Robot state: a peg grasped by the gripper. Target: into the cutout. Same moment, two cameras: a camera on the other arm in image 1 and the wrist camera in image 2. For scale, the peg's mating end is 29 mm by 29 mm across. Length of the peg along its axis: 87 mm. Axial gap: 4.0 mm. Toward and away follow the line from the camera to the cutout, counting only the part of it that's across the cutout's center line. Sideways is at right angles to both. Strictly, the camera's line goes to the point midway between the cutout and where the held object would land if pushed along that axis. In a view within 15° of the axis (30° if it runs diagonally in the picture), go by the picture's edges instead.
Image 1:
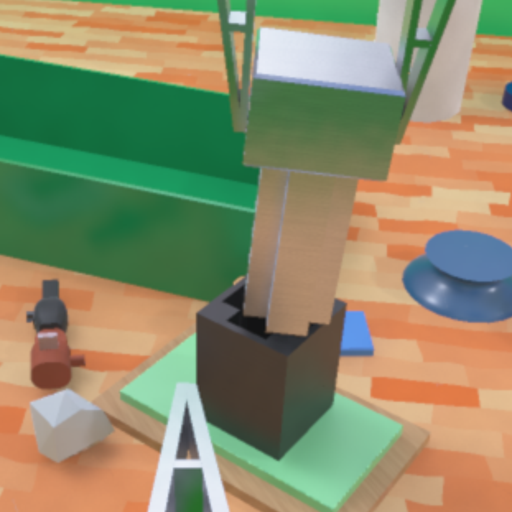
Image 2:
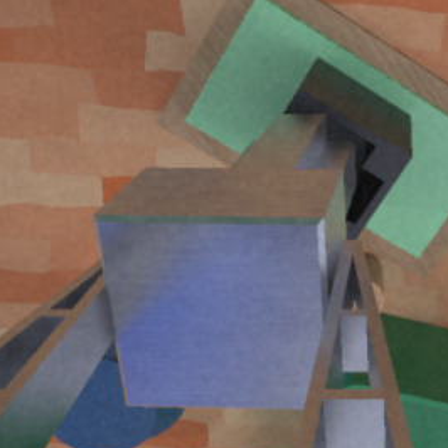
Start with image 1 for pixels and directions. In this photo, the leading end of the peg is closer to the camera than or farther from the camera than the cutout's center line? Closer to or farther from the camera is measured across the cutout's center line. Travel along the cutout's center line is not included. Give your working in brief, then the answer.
Image 1: tip at [286, 308], cutout at [272, 307]
Image 2: tip at [304, 162], cutout at [322, 175]
Let g be the gap along the axis, d the offset away from image 1's camera, and s the offset to the right in image 1
s ≈ 4.7 mm
In image 1 it looks 0.2 mm out along the axis: 0.81 g + 0.59 d - 0.01 s = 0.2
In image 2 it looks -2.0 mm out along the axis: 0.34 g + 0.9 d + 0.27 s = -2.0
Solving: g = 4.1 mm, d = -5.2 mm
Answer: Closer
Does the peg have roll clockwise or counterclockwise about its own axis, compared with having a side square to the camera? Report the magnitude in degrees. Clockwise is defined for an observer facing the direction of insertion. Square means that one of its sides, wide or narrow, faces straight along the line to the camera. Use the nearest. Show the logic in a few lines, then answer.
Across its tip, its midline runs from [244, 303] to [328, 312]
Square to the camera, that would run from [244, 301] to [328, 315]
So it's rolled about 5° counterclockwise
Answer: 5° counterclockwise
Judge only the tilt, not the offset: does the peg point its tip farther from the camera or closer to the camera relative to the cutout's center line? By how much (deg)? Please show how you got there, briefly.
If it were straight, the peg would be seen about 54° from end-on
It's seen about 56° from end-on
Its back end leans 56 - 54 = 2° farther from the camera, so its tip points closer to the camera
Answer: 2° closer
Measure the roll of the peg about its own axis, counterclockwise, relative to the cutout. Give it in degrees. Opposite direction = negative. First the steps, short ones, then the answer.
Across its tip, its midline runs from [244, 303] to [328, 312]
Matched to the cutout, that would run from [252, 291] to [322, 325]
So it's rolled about 34° counterclockwise
Answer: 34
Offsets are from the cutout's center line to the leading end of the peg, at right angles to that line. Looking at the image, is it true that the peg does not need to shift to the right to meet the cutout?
Yes
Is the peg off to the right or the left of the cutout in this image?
The right
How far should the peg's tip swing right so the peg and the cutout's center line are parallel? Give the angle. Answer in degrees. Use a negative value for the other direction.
4
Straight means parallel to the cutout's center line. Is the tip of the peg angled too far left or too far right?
Too far left
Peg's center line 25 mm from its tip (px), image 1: [296, 245]
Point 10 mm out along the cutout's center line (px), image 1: [274, 284]
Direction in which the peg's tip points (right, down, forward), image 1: [-0.12, 0.80, 0.59]
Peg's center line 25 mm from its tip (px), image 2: [286, 195]
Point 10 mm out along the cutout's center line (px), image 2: [319, 186]
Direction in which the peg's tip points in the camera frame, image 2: [0.04, -0.37, 0.93]
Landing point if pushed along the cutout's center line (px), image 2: [306, 158]
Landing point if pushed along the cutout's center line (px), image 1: [285, 317]
